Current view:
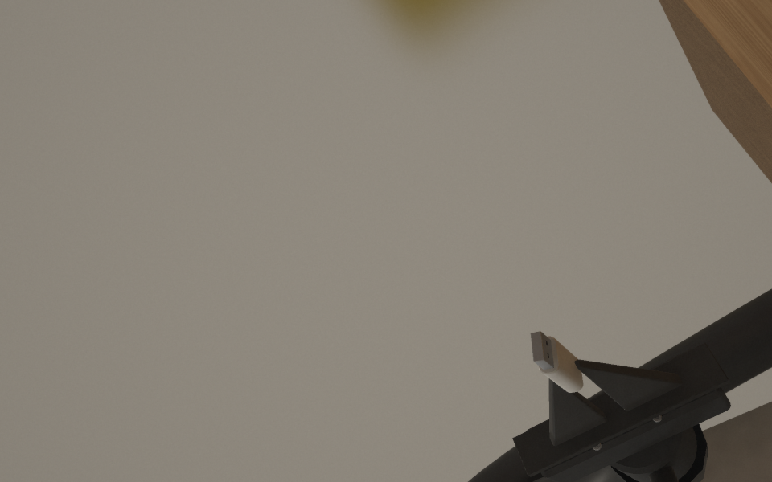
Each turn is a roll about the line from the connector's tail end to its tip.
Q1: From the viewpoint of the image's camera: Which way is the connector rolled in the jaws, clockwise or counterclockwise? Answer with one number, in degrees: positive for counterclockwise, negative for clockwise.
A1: -18
